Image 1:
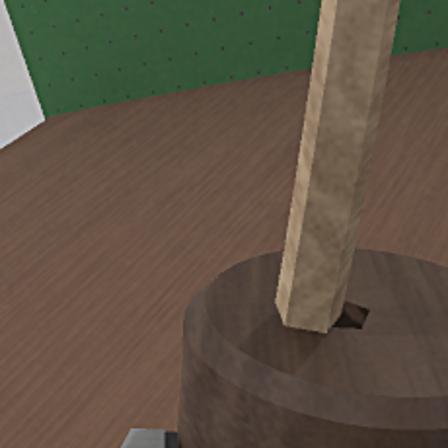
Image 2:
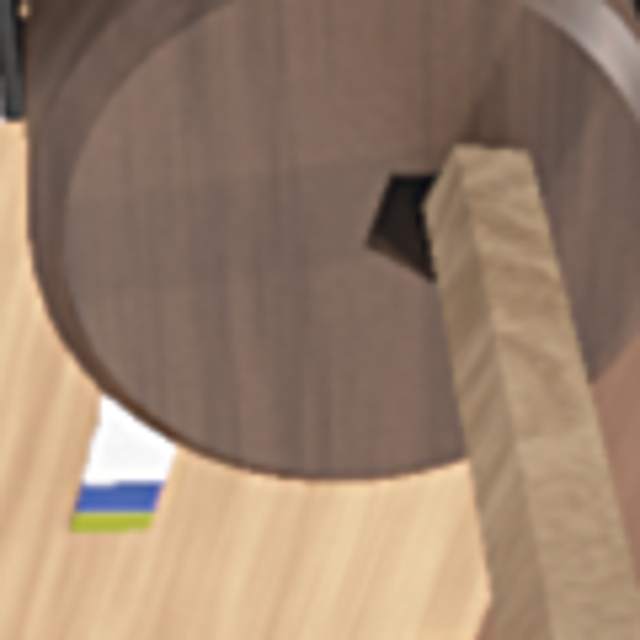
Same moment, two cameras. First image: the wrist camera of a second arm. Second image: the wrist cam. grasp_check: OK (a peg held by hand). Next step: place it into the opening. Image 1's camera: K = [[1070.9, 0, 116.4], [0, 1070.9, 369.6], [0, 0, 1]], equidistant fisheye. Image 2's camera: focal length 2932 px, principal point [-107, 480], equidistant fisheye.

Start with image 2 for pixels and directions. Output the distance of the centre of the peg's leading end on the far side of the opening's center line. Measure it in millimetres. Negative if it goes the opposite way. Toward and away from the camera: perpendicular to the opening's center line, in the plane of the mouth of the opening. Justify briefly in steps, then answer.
Image 2: tip at [485, 193], opening at [431, 222]
Image 1: tip at [307, 315], opening at [334, 312]
Let g be the gap along the axis, d the offset away from image 2's camera, and s the offset to the right in image 2
s ≈ 3.5 mm
In image 2 it looks -1.0 mm out along the axis: 0.54 g + 0.84 d - 0.02 s = -1.0
In image 1 it looks -0.6 mm out along the axis: 0.9 g + 0.4 d - 0.16 s = -0.6
Solving: g = 0.6 mm, d = -1.5 mm
Answer: -1.5

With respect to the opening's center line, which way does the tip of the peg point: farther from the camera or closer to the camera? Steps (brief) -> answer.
If it were straight, the peg would be seen about 33° from end-on
It's seen about 25° from end-on
Its rear end leans 33 - 25 = 8° closer to the camera, so its tip points farther from the camera
Answer: Farther

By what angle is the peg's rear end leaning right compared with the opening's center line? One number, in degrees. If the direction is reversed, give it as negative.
-1

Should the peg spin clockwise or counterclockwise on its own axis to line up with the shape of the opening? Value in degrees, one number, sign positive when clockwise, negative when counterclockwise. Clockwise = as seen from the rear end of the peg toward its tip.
-8

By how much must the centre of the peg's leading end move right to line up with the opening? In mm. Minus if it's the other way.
-3.5

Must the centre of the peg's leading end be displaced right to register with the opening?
No

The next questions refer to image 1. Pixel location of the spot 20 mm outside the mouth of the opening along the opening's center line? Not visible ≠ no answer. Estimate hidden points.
[354, 133]

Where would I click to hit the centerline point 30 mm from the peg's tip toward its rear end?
[354, 42]

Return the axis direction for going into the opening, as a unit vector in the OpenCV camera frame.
[-0.02, 0.87, 0.49]

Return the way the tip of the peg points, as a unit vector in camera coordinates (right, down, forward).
[-0.06, 0.80, 0.59]

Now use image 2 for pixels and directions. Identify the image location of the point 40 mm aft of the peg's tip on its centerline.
[560, 545]

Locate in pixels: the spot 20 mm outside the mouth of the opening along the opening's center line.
[476, 417]

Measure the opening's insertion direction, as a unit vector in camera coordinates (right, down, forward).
[0.03, -0.60, 0.80]

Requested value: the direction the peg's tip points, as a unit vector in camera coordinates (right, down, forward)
[0.09, -0.50, 0.86]

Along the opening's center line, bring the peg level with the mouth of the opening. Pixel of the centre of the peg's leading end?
[483, 188]

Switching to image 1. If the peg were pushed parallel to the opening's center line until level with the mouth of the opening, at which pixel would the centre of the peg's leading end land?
[306, 320]

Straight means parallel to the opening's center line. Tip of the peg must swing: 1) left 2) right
2

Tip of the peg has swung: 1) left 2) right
1
